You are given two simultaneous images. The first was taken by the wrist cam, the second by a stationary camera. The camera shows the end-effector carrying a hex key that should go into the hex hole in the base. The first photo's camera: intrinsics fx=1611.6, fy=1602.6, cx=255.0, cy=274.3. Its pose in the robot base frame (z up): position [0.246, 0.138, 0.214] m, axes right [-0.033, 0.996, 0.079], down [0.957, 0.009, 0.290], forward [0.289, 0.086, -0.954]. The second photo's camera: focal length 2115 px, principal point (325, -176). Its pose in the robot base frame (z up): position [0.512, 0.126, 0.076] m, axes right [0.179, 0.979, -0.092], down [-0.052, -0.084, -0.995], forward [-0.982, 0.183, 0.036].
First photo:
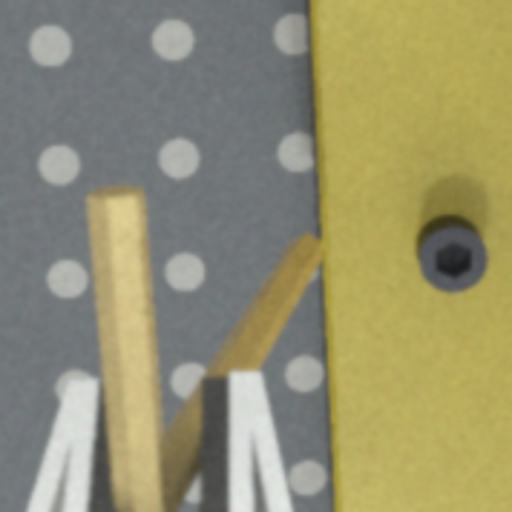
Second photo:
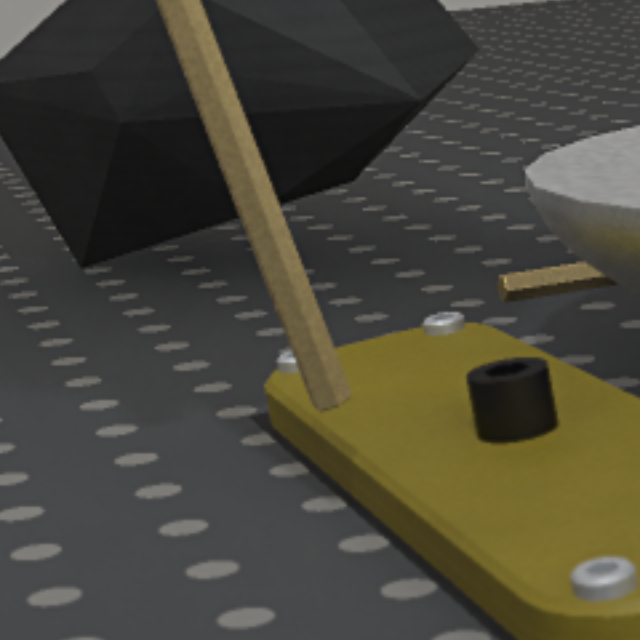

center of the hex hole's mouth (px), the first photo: (453, 260)
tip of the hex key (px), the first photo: (307, 248)
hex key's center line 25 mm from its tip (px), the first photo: (267, 313)
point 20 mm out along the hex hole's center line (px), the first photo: (472, 311)
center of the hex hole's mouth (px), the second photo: (506, 369)
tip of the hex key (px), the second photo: (333, 403)
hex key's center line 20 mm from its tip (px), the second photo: (262, 219)
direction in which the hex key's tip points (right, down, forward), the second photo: [0.36, 0.93, 0.04]
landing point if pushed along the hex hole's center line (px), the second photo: (334, 407)
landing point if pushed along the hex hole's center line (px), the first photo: (307, 247)

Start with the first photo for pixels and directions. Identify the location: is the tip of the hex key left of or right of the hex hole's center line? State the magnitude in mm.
17 mm left

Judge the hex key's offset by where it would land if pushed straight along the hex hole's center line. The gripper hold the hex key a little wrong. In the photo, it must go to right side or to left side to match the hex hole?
Right side

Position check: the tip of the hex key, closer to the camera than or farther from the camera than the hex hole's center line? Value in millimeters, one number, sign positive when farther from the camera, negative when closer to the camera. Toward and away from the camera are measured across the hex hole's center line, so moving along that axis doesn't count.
-5

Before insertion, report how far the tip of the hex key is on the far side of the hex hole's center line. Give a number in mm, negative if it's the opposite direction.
-5

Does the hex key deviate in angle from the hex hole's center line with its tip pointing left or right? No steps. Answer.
right
